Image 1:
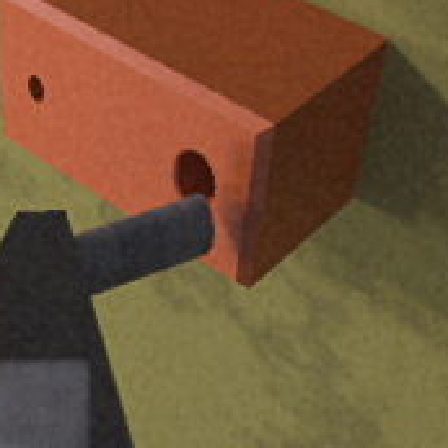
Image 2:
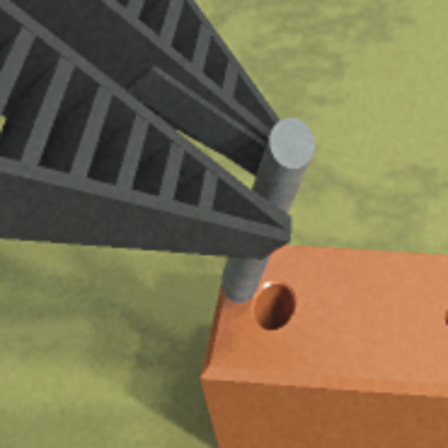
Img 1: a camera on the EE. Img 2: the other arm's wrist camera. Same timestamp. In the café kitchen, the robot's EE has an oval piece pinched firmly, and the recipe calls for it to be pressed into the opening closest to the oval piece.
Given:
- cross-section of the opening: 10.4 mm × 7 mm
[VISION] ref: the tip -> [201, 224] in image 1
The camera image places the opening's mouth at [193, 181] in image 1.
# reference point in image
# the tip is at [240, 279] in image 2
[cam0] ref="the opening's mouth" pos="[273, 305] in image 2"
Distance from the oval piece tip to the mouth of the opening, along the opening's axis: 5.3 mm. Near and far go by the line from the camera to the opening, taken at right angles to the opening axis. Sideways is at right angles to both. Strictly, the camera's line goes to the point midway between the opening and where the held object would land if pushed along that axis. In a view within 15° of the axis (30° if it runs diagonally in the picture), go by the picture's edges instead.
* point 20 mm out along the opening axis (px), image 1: [99, 252]
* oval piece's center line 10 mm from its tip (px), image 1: [139, 246]
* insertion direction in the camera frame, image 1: [0.68, -0.45, 0.58]
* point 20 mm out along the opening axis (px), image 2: [263, 231]
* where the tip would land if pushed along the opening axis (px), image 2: [243, 297]
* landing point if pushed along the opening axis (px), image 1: [224, 206]
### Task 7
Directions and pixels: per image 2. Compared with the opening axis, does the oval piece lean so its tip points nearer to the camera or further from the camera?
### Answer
further
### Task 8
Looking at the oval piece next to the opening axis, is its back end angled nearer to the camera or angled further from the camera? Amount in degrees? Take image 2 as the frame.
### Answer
nearer, 7°
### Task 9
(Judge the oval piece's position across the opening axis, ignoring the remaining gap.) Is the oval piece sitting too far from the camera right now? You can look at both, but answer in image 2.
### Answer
Yes
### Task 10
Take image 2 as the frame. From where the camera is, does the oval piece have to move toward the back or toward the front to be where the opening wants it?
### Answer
front
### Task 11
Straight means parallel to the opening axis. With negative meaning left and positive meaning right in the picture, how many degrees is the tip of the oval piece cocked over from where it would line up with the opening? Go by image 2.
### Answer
-17°
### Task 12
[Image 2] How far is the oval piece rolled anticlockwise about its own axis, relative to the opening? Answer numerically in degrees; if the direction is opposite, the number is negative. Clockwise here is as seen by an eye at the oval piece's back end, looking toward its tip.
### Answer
+3
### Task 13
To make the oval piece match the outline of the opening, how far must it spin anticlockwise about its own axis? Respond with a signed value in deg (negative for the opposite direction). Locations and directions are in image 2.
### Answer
-3
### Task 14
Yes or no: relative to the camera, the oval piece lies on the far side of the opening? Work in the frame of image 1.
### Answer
No
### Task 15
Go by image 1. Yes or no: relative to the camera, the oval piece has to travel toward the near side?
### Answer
No
